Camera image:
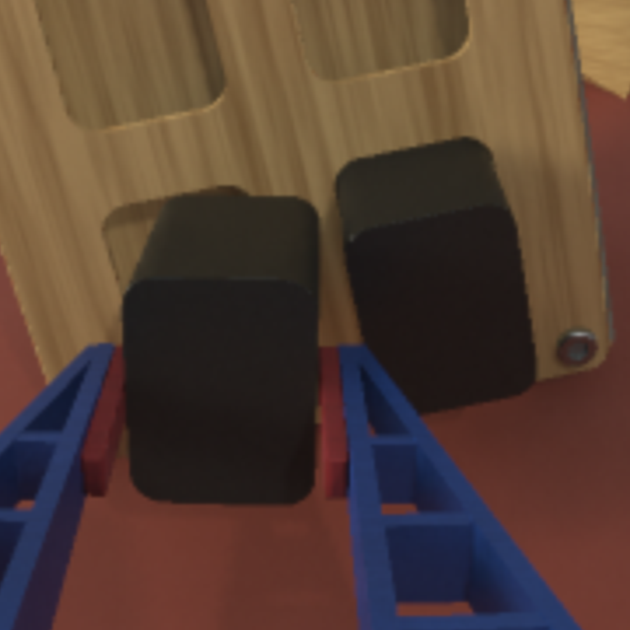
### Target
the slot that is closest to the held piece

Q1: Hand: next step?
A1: Tilt the held piece's tail end 3° right and 7° away from the camera, pivoting on its leading end. Roll it 12° counterclockwise, as seen from its tail end. Shift the held piece 6.2 mm left and 4.5 mm away from the camera. Then guide it straight in.
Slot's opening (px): (197, 286)
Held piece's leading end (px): (239, 296)
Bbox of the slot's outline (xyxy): [95, 179, 295, 384]
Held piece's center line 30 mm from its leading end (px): (221, 389)
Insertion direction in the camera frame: [0.00, -0.37, 0.93]
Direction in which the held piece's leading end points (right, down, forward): [0.04, -0.25, 0.97]
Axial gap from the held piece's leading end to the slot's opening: 9.9 mm
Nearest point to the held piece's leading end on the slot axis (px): (193, 319)
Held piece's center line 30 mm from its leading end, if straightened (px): (231, 416)
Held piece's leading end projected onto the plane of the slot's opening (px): (241, 264)
